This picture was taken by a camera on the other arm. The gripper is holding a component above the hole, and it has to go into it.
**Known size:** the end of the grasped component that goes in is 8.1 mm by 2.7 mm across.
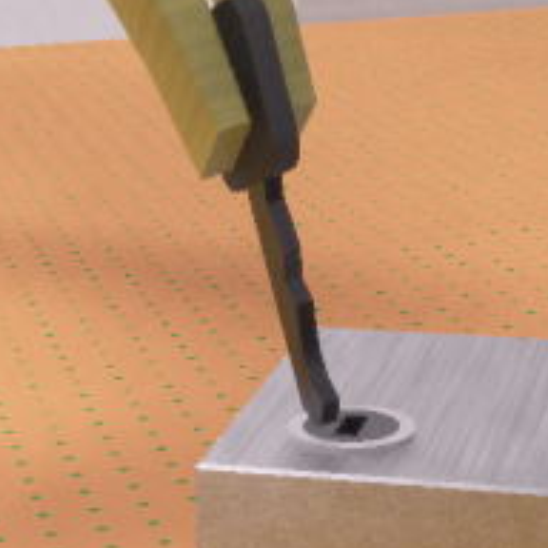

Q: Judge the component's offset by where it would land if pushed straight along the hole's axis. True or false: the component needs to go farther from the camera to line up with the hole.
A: True

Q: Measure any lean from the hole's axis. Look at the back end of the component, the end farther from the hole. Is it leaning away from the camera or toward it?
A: Away

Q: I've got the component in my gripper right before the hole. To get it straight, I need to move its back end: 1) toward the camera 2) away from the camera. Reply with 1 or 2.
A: 1

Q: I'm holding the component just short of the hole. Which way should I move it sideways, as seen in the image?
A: Right.

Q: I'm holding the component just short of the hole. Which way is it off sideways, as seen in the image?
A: Left.

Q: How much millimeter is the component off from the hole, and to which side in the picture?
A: 3.6 mm to the left

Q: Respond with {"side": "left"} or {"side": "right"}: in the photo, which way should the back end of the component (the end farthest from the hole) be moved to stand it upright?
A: {"side": "right"}

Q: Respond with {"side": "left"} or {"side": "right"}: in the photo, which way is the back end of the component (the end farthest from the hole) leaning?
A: {"side": "left"}

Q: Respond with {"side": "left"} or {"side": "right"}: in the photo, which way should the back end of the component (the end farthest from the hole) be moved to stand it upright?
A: {"side": "right"}
